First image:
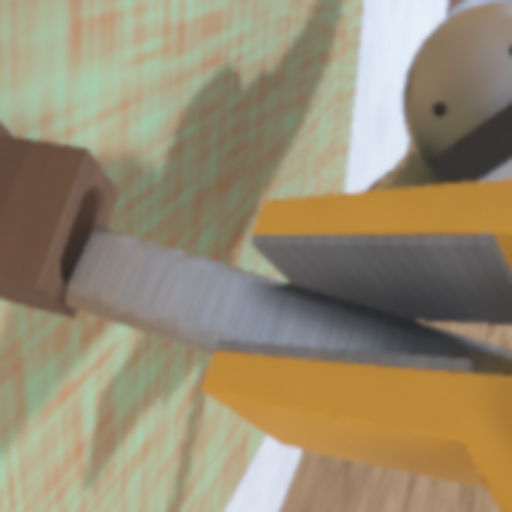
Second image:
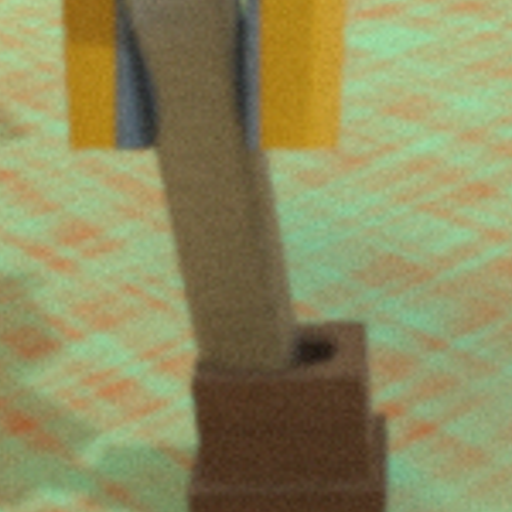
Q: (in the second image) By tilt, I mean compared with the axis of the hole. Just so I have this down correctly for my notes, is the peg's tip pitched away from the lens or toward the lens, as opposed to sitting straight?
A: Away

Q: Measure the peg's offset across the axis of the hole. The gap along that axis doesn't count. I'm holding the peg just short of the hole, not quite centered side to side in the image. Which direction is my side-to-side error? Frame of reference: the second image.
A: Leftward.

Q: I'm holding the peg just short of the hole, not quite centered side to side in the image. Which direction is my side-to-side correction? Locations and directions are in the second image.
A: Rightward.

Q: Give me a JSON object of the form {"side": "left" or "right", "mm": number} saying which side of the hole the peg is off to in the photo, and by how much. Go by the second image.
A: {"side": "left", "mm": 4.0}

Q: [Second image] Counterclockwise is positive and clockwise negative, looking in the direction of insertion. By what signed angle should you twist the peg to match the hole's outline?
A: +6°

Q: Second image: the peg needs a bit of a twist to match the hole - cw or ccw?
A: ccw

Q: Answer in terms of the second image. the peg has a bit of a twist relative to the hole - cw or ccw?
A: cw

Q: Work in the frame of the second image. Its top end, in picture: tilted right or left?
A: left

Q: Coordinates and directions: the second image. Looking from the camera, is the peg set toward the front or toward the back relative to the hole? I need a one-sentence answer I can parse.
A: It is set toward the front.
